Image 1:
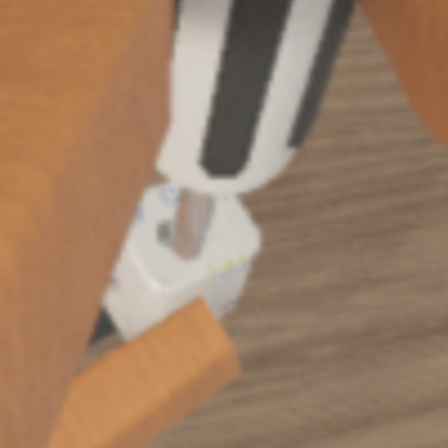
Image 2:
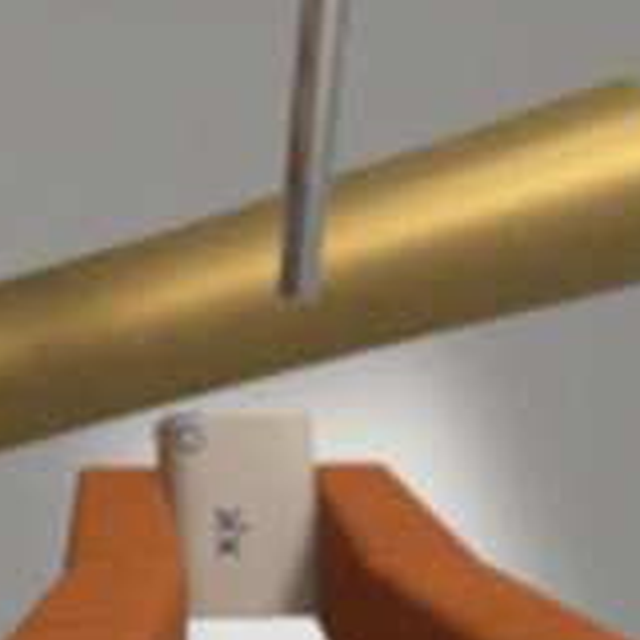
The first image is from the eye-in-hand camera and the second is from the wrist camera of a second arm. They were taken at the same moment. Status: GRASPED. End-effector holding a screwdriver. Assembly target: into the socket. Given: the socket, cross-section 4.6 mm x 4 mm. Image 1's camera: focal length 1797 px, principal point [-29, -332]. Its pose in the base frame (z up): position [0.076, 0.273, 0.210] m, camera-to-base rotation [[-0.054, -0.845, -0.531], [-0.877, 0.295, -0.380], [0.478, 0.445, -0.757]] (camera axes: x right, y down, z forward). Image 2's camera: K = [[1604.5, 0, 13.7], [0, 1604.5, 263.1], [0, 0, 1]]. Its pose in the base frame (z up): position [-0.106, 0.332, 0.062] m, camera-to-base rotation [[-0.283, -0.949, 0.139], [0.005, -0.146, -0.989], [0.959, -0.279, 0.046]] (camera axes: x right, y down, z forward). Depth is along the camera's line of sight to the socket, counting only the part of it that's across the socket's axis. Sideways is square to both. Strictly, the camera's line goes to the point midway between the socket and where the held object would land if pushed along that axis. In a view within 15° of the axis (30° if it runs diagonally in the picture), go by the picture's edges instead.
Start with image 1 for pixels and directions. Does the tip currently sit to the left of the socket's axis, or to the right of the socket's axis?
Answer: right
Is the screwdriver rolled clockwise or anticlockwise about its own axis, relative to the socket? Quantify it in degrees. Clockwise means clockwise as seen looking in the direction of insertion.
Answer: Unclear from this view: somewhere between 29° clockwise and 1° anticlockwise. I'd look again from closer, or from another side.
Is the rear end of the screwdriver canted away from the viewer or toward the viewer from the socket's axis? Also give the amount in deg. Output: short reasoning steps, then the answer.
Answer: Tip at [187, 245]
50 mm back along its center line: [220, 90]
If it were straight, that would be at [269, 10]
The difference has a component of 86.0 px toward the viewer
At about 8.57 px/mm, that's 86.0 / 8.57 = 10.0 mm
Its rear end leans asin(10.0 / 50) = 12° that way, so its tip points away from the viewer
Final answer: toward, 12°
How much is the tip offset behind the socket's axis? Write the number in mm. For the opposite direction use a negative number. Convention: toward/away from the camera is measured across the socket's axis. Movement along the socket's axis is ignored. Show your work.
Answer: Image 1: tip at [187, 245], socket at [172, 234]
Image 2: tip at [297, 300], socket at [235, 413]
Let g be the gap along the axis, d the offset away from image 1's camera, and s the offset to the right in image 1
s ≈ 2.1 mm
In image 1 it looks -0.6 mm out along the axis: 0.48 g + 0.88 d - 0.01 s = -0.6
In image 2 it looks 9.9 mm out along the axis: 1.0 g - 0.03 d - 0.04 s = 9.9
Solving: g = 9.8 mm, d = -6.0 mm
Final answer: -6.0
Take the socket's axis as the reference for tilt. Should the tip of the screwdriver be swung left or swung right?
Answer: It should be swung left.
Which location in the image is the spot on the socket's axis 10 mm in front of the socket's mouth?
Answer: [185, 195]
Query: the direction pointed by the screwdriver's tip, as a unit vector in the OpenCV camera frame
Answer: [0.03, 0.56, 0.83]
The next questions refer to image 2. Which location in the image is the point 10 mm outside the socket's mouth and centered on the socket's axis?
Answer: [231, 304]
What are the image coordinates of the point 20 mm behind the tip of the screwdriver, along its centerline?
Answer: [317, 77]
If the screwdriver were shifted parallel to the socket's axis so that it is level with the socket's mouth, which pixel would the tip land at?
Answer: [301, 410]
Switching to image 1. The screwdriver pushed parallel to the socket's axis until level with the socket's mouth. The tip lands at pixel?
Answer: [174, 283]
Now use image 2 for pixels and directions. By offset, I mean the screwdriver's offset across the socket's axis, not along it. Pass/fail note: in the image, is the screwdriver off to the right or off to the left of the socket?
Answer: Off to the right
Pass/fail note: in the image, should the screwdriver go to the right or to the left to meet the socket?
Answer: To the left
